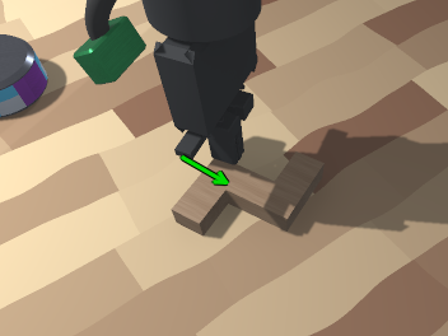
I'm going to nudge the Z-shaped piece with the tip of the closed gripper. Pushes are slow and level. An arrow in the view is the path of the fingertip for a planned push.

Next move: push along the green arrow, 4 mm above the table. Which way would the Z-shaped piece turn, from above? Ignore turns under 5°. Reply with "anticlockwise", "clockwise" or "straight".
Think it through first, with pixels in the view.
The push goes from (182, 157) to (226, 182).
In the view, it goes mostly right.
The center of mass is at (251, 192).
The push's line passes through the center of mass.
Pushing right, through the center of mass, slides it with almost no turn.
Answer: straight
